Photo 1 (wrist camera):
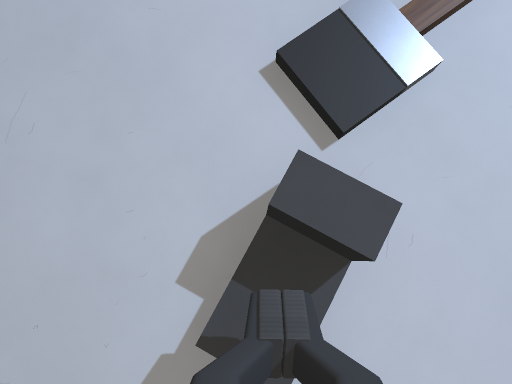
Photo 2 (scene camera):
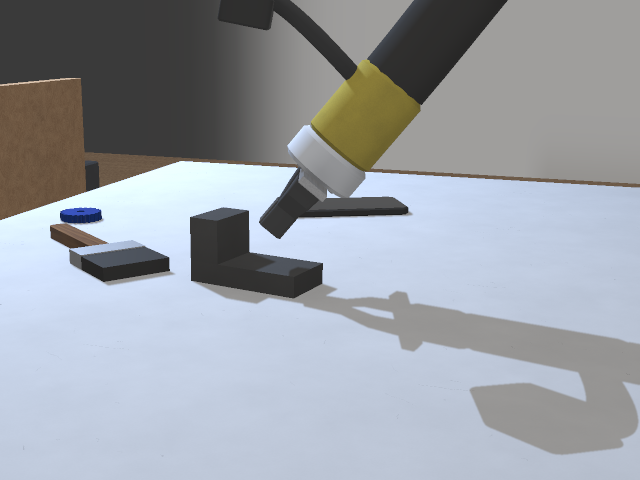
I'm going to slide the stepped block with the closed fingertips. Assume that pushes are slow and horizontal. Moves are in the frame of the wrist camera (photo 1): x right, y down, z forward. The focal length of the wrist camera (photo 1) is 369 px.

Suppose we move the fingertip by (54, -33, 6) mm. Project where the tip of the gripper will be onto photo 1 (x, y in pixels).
(406, 225)

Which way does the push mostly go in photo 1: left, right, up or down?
right

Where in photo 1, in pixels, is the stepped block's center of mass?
(299, 254)

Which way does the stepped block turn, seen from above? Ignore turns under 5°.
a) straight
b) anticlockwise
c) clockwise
b

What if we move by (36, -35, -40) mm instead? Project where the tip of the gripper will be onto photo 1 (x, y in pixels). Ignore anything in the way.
(412, 235)

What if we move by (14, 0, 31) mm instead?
(304, 288)

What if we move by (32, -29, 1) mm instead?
(359, 235)

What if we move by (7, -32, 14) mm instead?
(293, 225)
